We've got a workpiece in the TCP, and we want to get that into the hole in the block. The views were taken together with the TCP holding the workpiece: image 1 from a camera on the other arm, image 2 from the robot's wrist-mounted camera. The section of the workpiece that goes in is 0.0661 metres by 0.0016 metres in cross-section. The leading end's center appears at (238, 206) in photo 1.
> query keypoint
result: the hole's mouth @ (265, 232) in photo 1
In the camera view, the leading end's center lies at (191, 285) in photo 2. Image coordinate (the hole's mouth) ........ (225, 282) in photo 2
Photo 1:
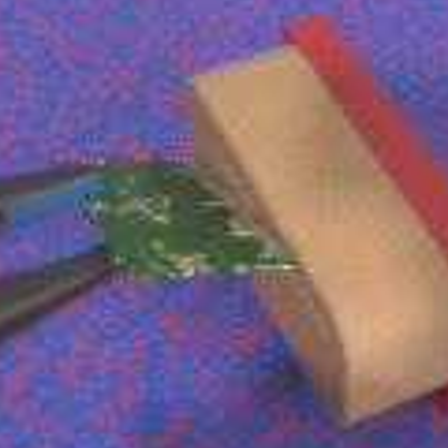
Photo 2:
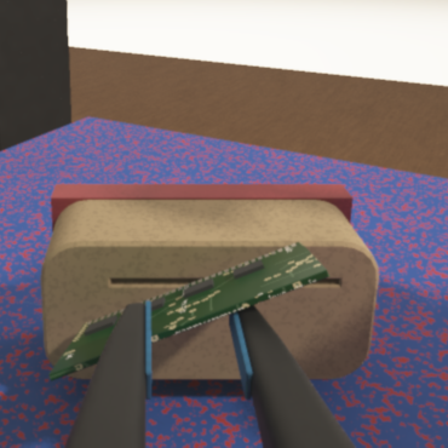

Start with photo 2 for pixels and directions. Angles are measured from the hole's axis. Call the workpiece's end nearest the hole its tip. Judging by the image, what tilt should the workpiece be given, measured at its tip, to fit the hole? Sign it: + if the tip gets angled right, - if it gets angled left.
-2°

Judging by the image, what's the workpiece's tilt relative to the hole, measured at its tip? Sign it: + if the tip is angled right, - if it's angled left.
2°

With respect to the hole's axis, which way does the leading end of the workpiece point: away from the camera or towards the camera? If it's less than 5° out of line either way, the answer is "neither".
Away

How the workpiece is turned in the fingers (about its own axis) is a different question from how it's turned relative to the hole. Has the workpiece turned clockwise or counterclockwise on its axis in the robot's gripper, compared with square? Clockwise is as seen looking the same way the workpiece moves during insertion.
Counterclockwise

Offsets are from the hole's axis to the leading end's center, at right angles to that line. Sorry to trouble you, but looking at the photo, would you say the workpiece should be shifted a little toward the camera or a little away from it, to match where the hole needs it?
away

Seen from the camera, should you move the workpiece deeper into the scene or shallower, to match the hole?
Deeper

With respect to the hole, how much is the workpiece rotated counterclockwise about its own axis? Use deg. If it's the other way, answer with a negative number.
23

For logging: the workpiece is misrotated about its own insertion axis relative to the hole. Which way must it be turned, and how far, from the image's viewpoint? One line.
clockwise 23 degrees
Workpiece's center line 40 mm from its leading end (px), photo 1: (87, 213)
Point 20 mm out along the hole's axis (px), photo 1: (191, 260)
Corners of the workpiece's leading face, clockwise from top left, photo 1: (194, 157), (292, 258), (291, 264), (194, 163)
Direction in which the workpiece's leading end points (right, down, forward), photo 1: [0.93, -0.05, 0.37]
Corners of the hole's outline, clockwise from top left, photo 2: (113, 279), (337, 279), (336, 285), (113, 285)
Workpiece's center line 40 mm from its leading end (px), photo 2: (186, 326)
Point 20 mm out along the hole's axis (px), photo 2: (234, 323)
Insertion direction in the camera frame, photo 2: [0.00, -0.28, 0.96]
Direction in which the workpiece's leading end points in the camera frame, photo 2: [0.10, 0.04, 0.99]
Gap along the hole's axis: 3 mm
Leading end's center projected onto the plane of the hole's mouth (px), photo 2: (190, 280)
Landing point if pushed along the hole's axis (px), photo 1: (248, 202)
